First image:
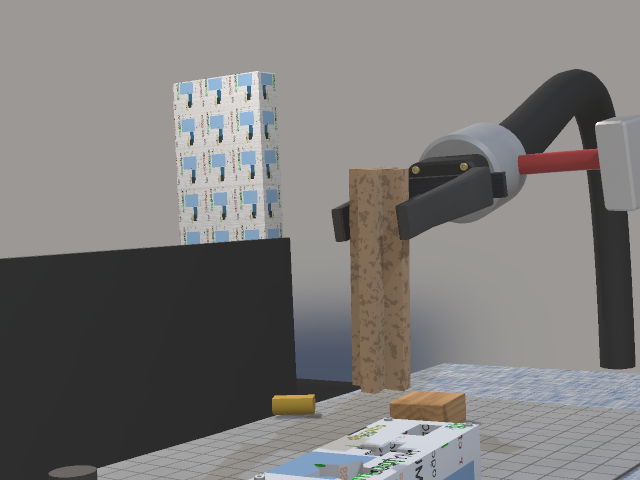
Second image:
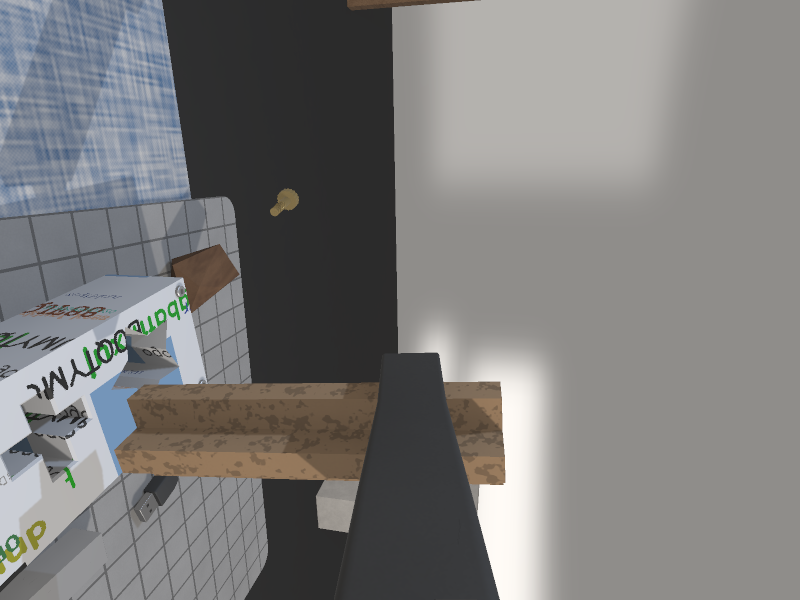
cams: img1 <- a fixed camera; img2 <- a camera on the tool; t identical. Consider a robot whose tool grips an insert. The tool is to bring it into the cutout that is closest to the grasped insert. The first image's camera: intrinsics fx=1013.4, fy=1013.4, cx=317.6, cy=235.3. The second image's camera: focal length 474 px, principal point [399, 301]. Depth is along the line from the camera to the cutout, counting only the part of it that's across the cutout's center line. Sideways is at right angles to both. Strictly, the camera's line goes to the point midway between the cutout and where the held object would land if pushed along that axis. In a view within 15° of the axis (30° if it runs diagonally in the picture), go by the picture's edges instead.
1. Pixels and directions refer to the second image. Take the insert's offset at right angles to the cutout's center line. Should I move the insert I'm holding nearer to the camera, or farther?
I should move it nearer.

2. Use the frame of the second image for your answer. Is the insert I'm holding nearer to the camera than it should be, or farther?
It's farther than it should be.

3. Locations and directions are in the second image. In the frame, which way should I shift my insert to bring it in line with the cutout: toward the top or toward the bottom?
bottom

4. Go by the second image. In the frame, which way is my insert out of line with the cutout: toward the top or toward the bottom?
top

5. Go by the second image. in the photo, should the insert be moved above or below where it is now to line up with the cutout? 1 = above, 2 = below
2

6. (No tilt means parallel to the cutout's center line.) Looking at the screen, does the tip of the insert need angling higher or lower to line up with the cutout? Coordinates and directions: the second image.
Higher

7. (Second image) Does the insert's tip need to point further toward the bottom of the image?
No

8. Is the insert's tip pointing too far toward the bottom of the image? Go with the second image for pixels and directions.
Yes
